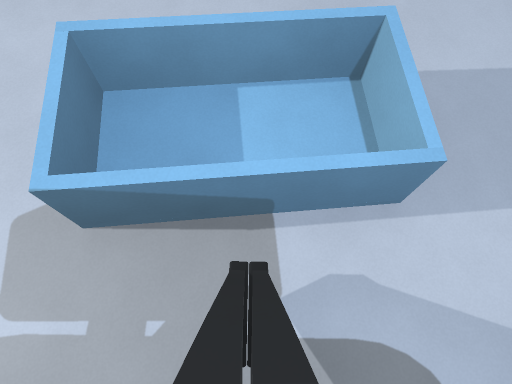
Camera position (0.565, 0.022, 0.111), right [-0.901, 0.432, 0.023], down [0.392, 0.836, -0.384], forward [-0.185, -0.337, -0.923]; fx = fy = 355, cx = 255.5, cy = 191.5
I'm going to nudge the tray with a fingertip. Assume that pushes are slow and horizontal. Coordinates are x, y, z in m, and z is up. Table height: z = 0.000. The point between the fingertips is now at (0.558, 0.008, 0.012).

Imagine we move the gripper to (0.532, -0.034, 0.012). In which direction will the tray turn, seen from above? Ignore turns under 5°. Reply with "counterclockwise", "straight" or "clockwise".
counterclockwise

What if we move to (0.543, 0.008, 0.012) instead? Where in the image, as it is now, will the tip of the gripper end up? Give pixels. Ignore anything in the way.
(298, 256)
